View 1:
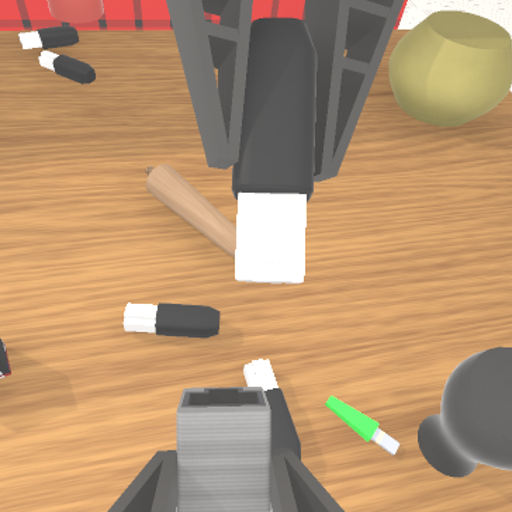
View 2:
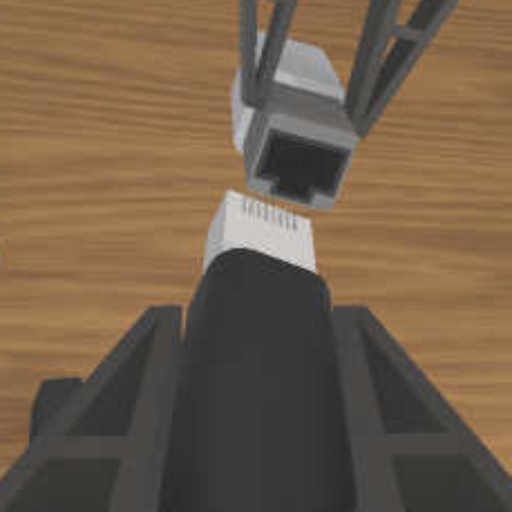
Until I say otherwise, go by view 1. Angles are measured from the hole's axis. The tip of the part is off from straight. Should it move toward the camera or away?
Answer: away
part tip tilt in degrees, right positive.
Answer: -3
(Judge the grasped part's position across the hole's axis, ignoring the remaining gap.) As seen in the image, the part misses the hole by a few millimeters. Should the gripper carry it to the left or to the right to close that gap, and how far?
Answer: To the left, 8.0 mm
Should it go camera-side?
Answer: Yes.
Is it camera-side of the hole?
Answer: No.
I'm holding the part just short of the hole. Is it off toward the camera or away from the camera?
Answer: It's off away from the camera.
